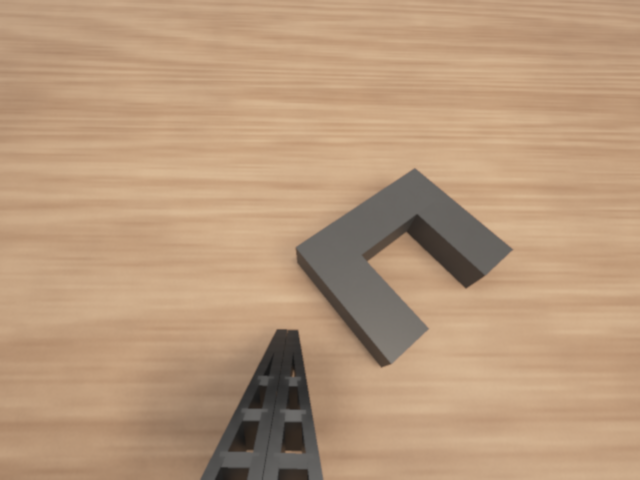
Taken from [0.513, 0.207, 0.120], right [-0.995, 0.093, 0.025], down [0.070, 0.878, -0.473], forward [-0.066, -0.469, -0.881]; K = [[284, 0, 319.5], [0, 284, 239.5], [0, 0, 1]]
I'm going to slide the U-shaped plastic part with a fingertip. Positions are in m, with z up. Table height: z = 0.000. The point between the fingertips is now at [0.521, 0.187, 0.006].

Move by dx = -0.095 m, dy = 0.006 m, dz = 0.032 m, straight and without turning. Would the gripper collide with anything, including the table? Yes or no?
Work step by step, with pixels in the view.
Path of the gripper's tip: [287, 335] to [596, 307]
Height above the table: 0.006 m to 0.037 m
After 0.024 m, a finger hits the U-shaped plastic part at [359, 324].
Answer: Yes
